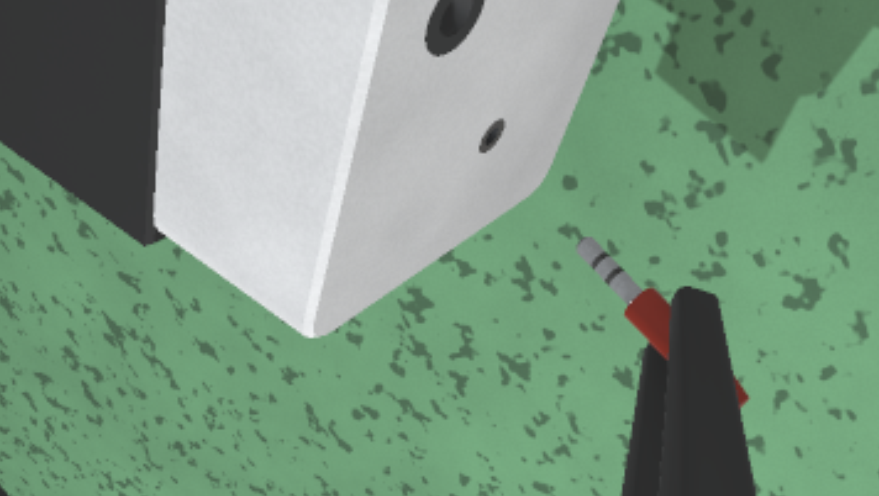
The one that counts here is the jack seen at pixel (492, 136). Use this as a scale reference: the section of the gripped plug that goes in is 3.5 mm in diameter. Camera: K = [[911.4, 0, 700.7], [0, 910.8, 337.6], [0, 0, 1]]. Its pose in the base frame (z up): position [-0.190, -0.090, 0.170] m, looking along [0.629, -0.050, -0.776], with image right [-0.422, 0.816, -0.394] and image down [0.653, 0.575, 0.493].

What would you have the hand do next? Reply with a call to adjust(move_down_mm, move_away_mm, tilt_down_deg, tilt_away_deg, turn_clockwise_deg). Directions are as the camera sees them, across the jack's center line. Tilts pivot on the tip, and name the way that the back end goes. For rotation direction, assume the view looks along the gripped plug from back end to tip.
adjust(-6.1, 13.7, -10, 8, 0)

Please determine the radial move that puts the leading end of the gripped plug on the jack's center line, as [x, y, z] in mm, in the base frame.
[3.5, 0.0, -14.6]

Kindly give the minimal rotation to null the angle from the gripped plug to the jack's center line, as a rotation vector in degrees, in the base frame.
[-13, 0, 3]

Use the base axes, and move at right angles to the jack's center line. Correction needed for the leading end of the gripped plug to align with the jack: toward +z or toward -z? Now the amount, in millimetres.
-z, 14.6 mm

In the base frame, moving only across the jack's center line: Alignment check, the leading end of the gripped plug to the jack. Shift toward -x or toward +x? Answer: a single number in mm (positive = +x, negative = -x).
3.5
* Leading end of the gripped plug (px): [582, 242]
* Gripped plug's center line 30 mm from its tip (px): [706, 372]
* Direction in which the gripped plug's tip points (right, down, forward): [-0.68, -0.71, 0.18]
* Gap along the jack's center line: 27.6 mm
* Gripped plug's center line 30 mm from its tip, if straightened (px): [731, 347]
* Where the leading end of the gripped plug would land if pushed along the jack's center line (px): [447, 147]
